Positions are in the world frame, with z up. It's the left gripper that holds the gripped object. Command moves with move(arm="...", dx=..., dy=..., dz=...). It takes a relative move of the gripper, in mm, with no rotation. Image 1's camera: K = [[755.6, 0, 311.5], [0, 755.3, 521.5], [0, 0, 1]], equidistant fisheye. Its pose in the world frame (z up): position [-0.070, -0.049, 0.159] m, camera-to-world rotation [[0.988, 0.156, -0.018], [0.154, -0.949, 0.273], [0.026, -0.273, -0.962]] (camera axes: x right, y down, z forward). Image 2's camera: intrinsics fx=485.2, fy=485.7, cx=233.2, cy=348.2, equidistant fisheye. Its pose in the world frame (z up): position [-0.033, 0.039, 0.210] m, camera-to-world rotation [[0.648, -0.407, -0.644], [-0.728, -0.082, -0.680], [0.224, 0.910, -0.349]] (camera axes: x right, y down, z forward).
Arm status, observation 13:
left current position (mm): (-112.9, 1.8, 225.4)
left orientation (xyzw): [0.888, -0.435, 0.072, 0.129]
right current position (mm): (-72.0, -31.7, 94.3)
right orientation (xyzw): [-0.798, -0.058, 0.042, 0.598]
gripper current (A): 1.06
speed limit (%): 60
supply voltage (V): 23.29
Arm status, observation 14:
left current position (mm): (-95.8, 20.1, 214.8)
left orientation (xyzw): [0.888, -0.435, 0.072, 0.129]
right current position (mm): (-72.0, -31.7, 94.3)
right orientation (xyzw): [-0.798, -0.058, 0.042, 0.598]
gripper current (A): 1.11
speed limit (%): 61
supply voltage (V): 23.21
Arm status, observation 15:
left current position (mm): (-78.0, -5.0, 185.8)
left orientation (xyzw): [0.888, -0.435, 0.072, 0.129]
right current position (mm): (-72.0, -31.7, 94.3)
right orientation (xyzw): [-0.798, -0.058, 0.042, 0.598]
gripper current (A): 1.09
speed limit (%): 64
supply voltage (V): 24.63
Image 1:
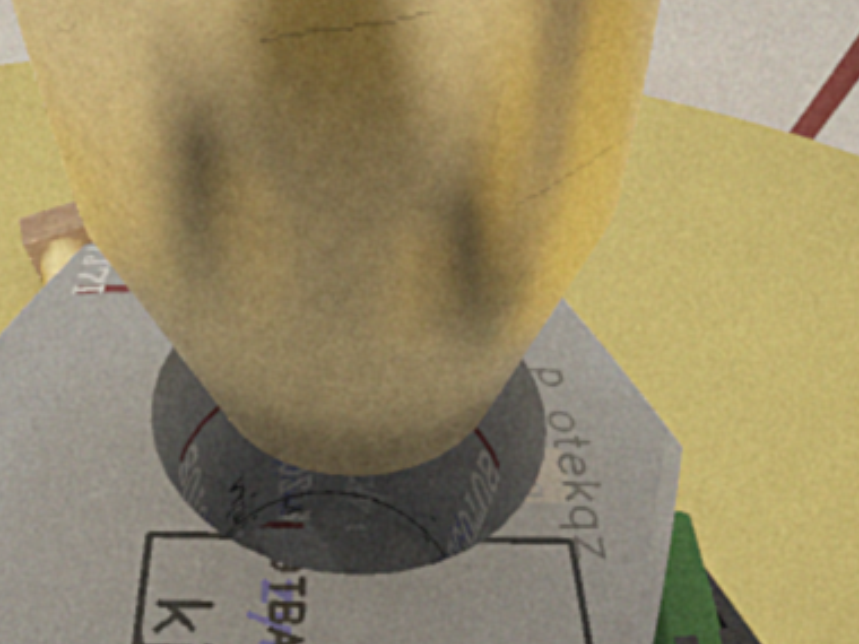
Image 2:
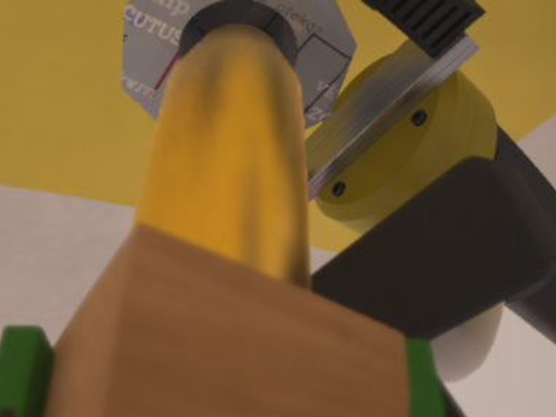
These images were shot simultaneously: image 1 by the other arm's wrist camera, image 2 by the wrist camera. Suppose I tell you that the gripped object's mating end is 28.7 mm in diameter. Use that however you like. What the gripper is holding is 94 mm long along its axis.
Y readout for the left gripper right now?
-5.0 mm

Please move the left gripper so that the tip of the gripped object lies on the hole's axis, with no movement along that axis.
move(arm="left", dx=-0.1, dy=-0.1, dz=0.0)

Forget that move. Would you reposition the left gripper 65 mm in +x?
move(arm="left", dx=65.0, dy=0.0, dz=0.0)
